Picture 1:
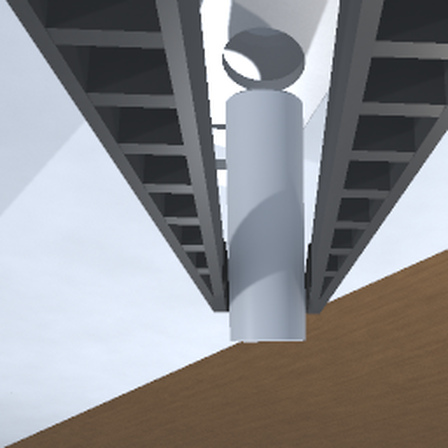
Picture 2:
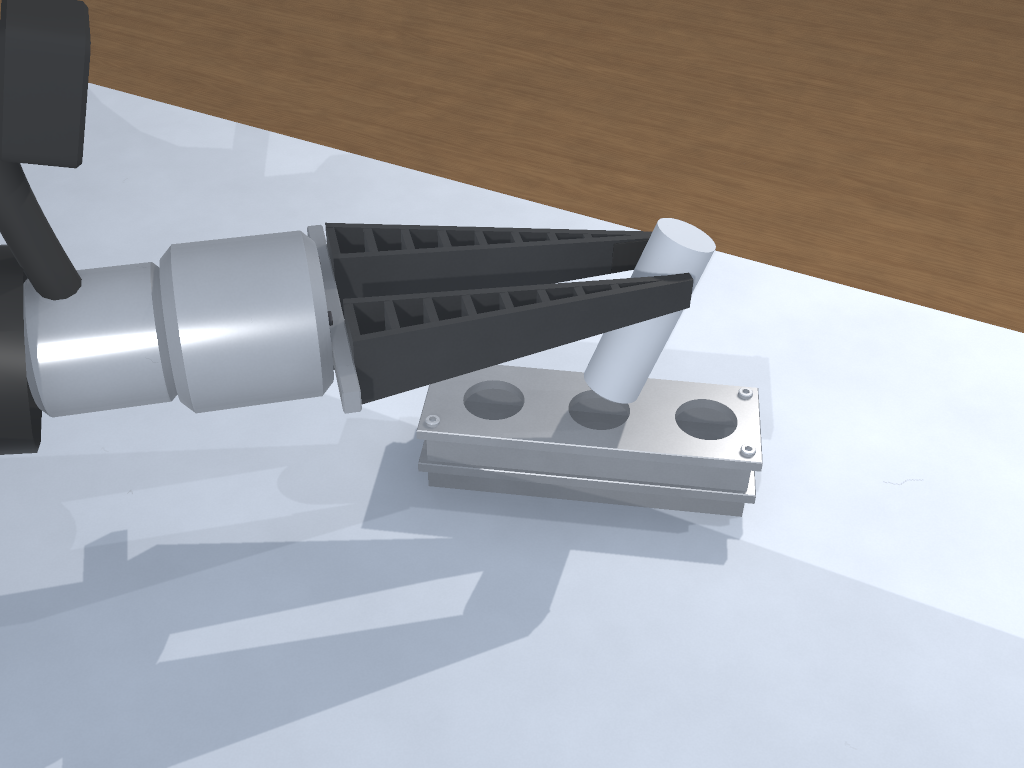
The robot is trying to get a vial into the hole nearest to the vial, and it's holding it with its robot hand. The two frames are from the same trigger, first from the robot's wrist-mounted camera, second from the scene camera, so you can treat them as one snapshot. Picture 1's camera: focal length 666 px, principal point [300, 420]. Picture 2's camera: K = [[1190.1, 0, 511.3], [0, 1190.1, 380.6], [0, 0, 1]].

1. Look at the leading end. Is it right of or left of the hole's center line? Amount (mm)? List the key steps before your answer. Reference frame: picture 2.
Leading end at [610, 386], hole at [599, 409]
Gap along the axis ≈ 10.8 mm
Pushed straight in, it lands at [608, 407]
Its miss has a component of 8.7 px right
Scale that way ≈ 2.5 px/mm
Offset = 8.7 / 2.5 = 3.5 mm
So: 3.5 mm right

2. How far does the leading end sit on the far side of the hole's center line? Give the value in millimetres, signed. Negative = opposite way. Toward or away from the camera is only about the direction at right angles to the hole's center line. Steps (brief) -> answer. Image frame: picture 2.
Picture 2: leading end at [610, 386], hole at [599, 409]
Picture 1: leading end at [264, 101], hole at [263, 61]
Let g be the gap along the axis, d the offset away from picture 2's camera, and s the offset to the right in picture 2
s ≈ 3.5 mm
In picture 2 it looks 9.2 mm out along the axis: 0.76 g + 0.65 d = 9.2
In picture 1 it looks 0.3 mm across the axis (right is positive): 0.94 d - 0.34 s = 0.3
Solving: g = 10.7 mm, d = 1.6 mm
So: 1.6

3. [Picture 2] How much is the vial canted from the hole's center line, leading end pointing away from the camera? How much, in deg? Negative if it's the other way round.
-9

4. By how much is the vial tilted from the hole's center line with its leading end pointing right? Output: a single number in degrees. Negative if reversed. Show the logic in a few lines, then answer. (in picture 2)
Leading end at [610, 386]
50 mm back along its center line: [662, 282]
If it were straight, that would be at [619, 282]
The difference has a component of 43.9 px right
At about 2.71 px/mm, that's 43.9 / 2.71 = 16.2 mm
Its rear end leans asin(16.2 / 50) = 19° that way, so its leading end points left
So: -19
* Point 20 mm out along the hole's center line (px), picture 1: [263, 119]
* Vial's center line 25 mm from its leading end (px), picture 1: [265, 188]
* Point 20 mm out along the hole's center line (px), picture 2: [602, 370]
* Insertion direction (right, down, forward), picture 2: [-0.02, 0.77, 0.64]
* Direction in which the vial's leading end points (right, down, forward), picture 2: [-0.35, 0.79, 0.51]
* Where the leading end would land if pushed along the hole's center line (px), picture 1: [264, 71]
